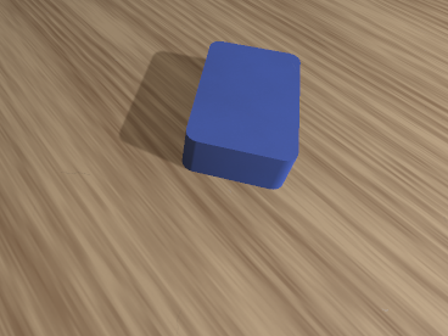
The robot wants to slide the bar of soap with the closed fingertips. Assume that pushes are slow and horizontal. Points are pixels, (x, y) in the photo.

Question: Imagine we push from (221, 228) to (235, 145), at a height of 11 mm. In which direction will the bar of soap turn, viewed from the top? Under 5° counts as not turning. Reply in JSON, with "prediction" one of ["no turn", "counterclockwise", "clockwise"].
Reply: {"prediction": "no turn"}
